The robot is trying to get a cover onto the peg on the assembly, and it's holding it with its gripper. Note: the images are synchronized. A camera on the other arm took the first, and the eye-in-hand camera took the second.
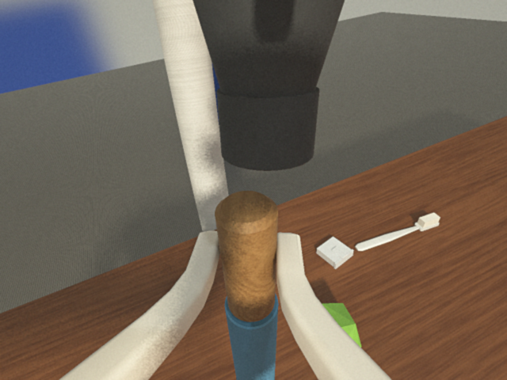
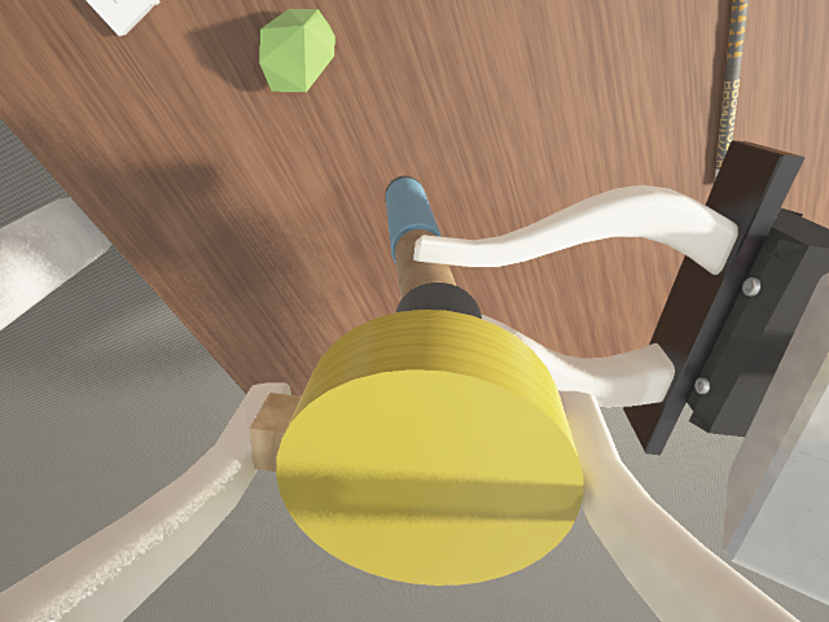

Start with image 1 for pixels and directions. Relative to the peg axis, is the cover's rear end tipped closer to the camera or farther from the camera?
Farther
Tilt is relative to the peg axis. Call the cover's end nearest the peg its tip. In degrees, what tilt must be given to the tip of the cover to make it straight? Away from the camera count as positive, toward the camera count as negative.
+9°
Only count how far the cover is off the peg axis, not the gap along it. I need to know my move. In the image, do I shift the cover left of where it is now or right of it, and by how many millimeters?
Left of it, 5.8 mm
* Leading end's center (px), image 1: (267, 152)
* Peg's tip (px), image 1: (246, 205)
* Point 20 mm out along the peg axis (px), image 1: (242, 139)
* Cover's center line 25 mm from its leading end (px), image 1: (268, 34)
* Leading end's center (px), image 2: (438, 321)
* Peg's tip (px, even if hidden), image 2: (432, 311)
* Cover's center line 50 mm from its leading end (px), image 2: (427, 472)
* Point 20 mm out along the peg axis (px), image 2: (442, 349)
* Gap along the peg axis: 15.9 mm
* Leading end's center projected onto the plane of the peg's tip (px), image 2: (430, 293)
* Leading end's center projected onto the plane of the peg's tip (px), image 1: (266, 203)
